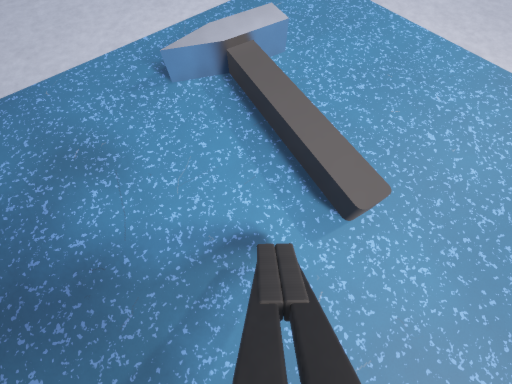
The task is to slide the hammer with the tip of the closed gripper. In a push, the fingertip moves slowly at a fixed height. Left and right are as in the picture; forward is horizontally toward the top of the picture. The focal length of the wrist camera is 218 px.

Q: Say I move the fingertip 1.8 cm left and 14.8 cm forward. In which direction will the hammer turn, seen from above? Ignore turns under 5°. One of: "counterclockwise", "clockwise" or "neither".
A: counterclockwise

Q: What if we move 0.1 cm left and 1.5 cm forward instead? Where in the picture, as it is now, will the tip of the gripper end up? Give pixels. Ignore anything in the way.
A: (271, 224)
